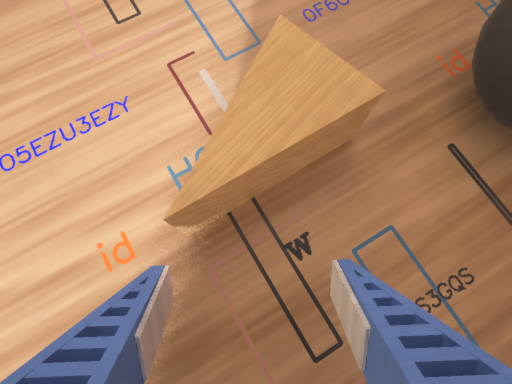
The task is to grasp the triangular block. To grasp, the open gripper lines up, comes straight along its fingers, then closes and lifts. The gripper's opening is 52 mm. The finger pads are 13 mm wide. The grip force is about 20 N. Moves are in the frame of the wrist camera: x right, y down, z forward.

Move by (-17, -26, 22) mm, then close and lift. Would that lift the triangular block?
Yes
